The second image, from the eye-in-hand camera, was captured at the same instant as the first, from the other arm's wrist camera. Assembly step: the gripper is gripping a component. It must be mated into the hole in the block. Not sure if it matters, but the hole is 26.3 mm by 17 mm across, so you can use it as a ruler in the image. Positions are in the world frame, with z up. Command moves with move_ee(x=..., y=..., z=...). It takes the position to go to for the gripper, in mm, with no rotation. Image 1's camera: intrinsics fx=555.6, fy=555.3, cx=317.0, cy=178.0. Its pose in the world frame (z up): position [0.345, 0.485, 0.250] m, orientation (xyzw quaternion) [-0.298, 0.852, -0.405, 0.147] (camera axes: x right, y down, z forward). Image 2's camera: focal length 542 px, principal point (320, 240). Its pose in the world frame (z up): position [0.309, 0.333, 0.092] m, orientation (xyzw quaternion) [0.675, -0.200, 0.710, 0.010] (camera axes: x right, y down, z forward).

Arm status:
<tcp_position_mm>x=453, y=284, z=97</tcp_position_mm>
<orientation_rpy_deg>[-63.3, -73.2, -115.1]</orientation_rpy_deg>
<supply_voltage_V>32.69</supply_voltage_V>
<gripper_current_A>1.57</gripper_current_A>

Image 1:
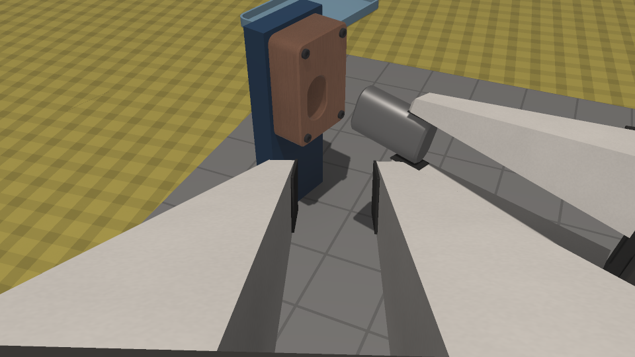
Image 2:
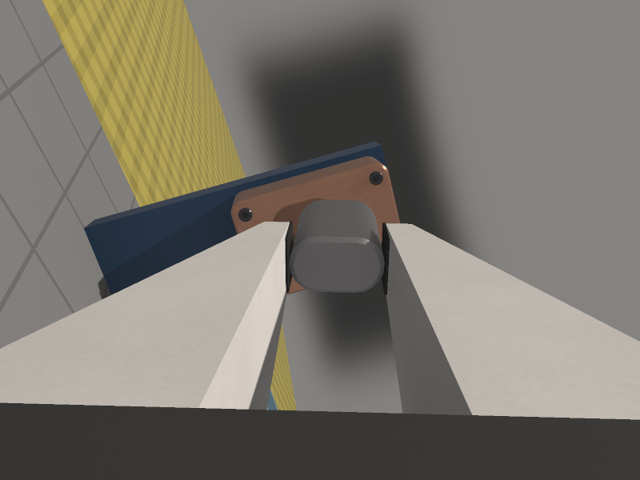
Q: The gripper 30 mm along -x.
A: move_ee(x=423, y=284, z=97)
